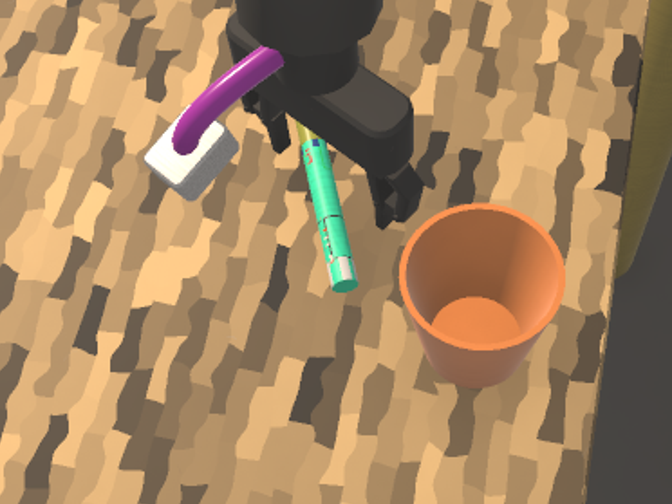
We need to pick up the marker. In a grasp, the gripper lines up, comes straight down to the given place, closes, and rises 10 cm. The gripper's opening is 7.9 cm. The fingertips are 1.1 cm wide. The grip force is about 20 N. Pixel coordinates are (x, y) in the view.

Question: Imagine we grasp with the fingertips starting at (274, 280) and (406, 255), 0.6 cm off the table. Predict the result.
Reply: It's held firmly, and lifts cleanly.
